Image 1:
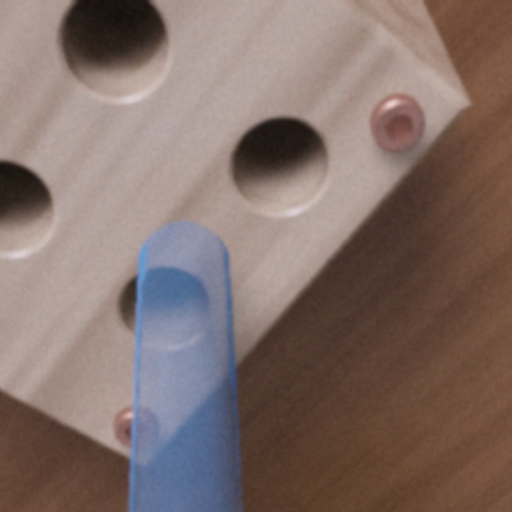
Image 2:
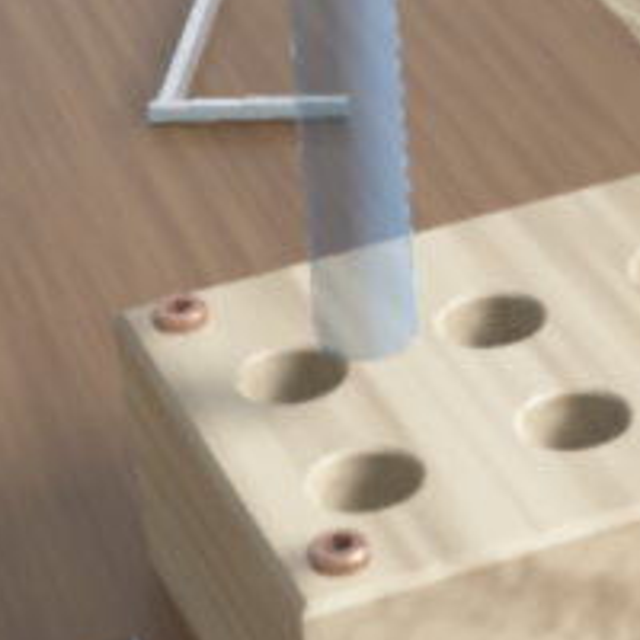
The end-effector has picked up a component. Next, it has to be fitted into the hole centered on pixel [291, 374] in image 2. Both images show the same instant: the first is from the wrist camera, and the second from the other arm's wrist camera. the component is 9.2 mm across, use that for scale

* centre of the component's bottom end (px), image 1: (184, 259)
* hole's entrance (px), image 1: (165, 309)
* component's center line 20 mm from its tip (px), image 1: (185, 380)
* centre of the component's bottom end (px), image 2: (366, 340)
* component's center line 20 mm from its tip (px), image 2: (351, 138)
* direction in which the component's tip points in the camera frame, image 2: [0.03, 0.89, 0.45]
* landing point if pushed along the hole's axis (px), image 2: (374, 406)
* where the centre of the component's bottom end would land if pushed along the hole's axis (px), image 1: (179, 222)
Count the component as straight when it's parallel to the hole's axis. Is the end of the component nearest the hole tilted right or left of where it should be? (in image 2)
left
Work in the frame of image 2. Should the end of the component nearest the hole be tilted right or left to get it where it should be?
right
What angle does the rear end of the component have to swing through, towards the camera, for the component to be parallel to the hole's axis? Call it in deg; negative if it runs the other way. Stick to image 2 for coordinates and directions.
+3
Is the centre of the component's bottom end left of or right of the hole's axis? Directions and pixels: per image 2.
right
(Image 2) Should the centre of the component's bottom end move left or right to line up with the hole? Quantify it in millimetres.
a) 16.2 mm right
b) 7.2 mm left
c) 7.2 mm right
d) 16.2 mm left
b
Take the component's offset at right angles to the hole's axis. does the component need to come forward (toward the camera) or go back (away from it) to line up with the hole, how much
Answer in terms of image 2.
back, 7.6 mm
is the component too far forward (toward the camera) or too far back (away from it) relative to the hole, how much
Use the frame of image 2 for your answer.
too far forward, 7.6 mm
